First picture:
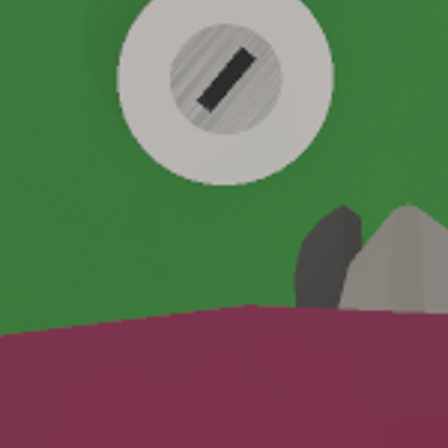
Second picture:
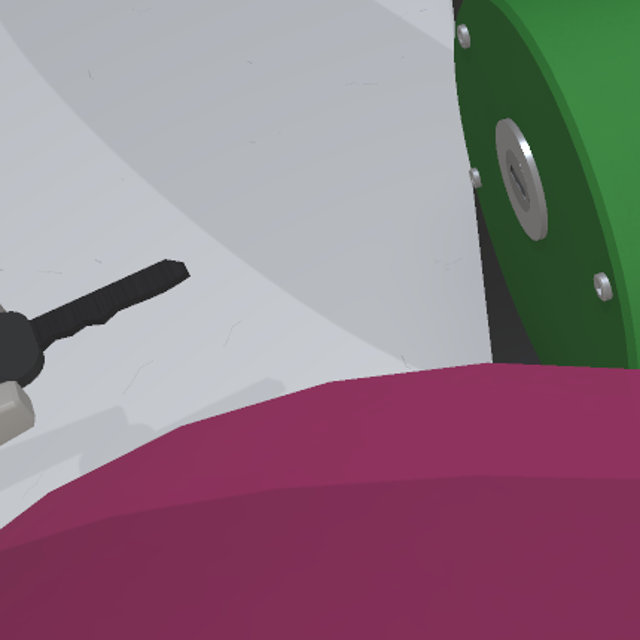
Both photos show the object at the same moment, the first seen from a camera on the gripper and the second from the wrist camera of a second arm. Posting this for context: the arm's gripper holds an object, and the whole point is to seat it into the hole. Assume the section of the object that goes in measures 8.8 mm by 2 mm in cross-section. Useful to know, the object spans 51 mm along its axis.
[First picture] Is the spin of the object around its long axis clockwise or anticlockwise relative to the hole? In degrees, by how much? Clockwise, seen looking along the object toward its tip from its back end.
Anticlockwise, 3°
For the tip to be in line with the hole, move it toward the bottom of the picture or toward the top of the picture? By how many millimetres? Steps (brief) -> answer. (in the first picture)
Tip at (320, 236), hole at (226, 79)
Gap along the axis ≈ 74.3 mm
Pushed straight in, it lands at (249, 97)
Its miss has a component of 18.5 px toward the bottom of the picture
Scale that way ≈ 7.48 px/mm
Offset = 18.5 / 7.48 = 2.5 mm
Final answer: Up, 2.5 mm
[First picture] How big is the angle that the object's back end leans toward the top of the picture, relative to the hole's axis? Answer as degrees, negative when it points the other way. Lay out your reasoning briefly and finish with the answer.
Tip at (320, 236)
10 mm back along its center line: (320, 277)
If it were straight, that would be at (335, 265)
The difference has a component of 12.0 px toward the bottom of the picture
At about 11.65 px/mm, that's 12.0 / 11.65 = 1.0 mm
Its back end leans asin(1.0 / 10) = 6° that way, so its tip points toward the top of the picture
Final answer: -6
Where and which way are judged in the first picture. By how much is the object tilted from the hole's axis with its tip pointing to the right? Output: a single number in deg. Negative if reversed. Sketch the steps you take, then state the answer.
Tip at (320, 236)
10 mm back along its center line: (320, 277)
If it were straight, that would be at (335, 265)
The difference has a component of 14.8 px to the left
At about 11.96 px/mm, that's 14.8 / 11.96 = 1.2 mm
Its back end leans asin(1.2 / 10) = 7° that way, so its tip points to the right
Final answer: 7
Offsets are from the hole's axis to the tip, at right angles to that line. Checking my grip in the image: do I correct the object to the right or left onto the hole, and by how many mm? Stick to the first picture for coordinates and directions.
Left, 3.1 mm
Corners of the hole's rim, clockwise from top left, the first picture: (241, 46), (256, 58), (211, 113), (196, 100)
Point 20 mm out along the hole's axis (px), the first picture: (238, 105)
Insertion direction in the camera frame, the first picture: [-0.12, -0.18, 0.98]
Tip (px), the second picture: (187, 269)
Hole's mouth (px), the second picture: (517, 180)
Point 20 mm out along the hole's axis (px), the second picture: (434, 206)
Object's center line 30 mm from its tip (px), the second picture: (46, 333)
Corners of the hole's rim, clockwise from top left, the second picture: (510, 163), (525, 191), (525, 198), (510, 170)
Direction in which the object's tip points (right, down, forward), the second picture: [0.86, -0.43, 0.28]
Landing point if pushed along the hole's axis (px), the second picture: (517, 168)
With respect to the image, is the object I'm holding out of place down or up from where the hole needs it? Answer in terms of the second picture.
up
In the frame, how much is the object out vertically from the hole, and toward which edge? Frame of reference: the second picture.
2.6 mm, toward the top edge
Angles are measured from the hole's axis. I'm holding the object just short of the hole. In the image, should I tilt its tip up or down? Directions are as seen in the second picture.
Down
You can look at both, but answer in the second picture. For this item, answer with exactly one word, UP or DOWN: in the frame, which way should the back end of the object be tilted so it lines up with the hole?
UP
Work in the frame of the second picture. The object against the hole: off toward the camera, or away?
toward the camera
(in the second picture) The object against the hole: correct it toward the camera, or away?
away
